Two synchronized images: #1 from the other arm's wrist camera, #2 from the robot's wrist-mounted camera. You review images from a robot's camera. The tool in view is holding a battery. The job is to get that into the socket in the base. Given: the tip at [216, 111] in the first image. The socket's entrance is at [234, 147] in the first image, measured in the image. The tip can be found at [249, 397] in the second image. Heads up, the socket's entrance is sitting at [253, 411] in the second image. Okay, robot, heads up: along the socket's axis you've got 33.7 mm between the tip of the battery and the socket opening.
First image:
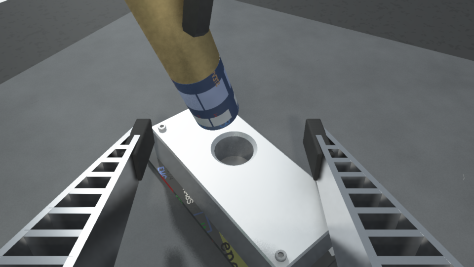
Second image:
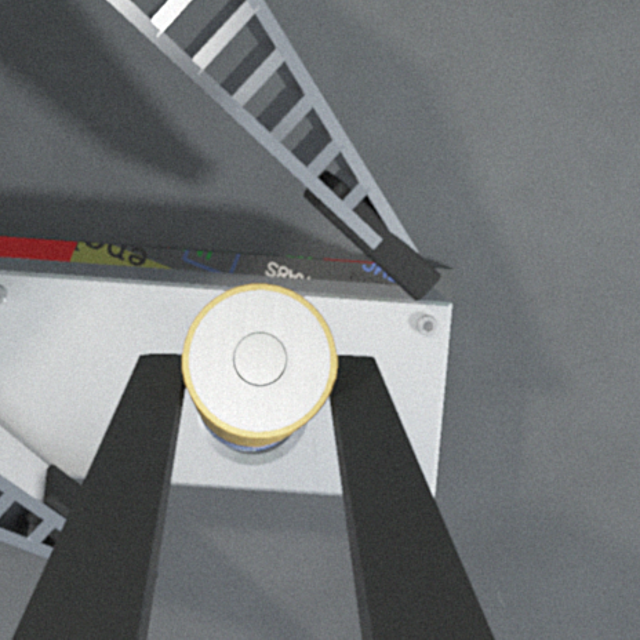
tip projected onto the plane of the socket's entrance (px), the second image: [249, 363]
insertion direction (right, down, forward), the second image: [-0.03, -0.09, 1.00]
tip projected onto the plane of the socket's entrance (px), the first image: [219, 159]
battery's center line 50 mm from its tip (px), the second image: [256, 373]

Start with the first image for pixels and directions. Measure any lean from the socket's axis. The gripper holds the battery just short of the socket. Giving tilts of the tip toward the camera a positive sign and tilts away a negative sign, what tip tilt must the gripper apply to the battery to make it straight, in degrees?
+11°

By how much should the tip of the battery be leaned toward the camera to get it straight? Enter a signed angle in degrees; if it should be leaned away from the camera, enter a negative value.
11°

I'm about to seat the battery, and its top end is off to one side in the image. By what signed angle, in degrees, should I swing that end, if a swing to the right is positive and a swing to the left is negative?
14°

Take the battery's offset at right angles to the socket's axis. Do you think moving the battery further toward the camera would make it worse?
Yes

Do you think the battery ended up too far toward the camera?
Yes
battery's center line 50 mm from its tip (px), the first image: [175, 25]
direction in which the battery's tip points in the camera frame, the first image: [0.24, 0.54, 0.81]
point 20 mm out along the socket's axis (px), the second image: [253, 434]
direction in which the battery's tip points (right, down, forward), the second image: [-0.04, 0.22, 0.98]
